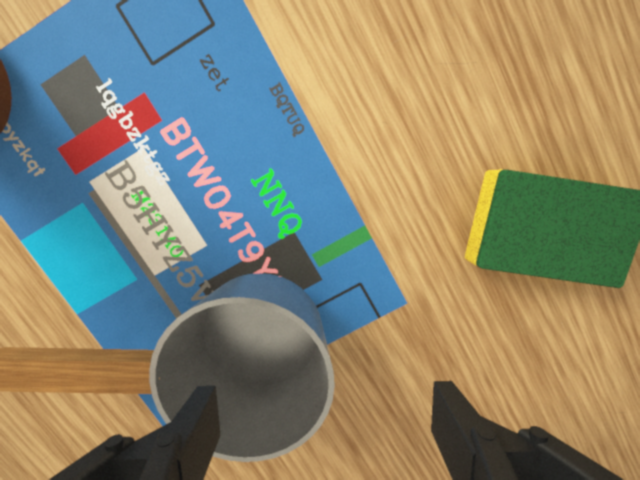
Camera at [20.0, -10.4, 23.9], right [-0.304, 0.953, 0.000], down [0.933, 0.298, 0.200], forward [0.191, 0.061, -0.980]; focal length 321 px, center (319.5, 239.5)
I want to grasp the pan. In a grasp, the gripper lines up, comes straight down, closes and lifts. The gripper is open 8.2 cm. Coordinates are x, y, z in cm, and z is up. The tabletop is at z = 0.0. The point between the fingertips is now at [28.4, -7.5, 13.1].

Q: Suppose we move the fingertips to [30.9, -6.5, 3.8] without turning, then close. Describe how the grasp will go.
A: It's held firmly, and lifts cleanly.
